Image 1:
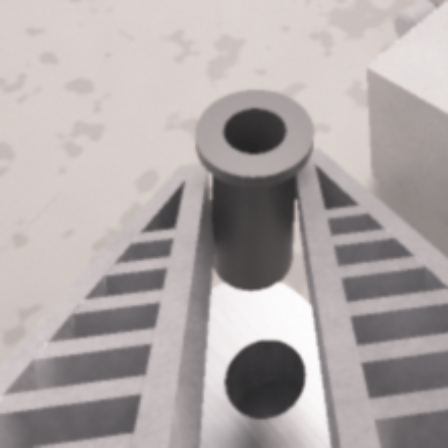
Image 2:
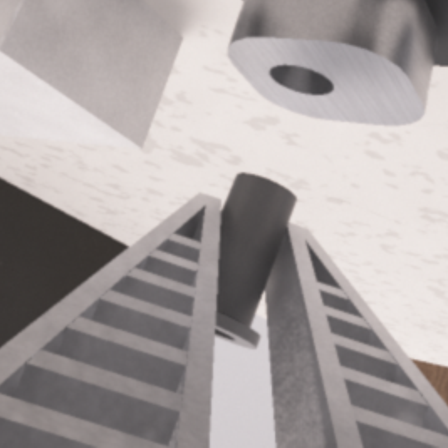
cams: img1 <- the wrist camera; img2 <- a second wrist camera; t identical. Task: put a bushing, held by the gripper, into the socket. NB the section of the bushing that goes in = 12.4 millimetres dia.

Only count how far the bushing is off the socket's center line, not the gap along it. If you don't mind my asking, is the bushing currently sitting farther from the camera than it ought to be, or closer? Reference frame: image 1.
farther
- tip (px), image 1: [252, 256]
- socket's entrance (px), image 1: [265, 377]
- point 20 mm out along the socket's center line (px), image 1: [254, 293]
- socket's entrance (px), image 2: [301, 80]
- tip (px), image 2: [266, 187]
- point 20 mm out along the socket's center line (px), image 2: [274, 181]
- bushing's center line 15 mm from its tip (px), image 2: [235, 267]
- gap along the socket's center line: 20 mm
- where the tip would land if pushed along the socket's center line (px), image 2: [293, 90]
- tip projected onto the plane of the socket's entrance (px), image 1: [263, 339]
